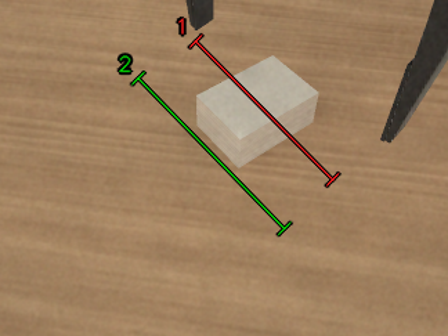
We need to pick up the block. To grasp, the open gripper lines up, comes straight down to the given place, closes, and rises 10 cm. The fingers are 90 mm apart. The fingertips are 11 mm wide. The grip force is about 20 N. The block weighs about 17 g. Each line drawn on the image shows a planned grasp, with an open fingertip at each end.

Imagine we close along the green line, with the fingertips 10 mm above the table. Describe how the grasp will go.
The fingers miss it, and close on air.
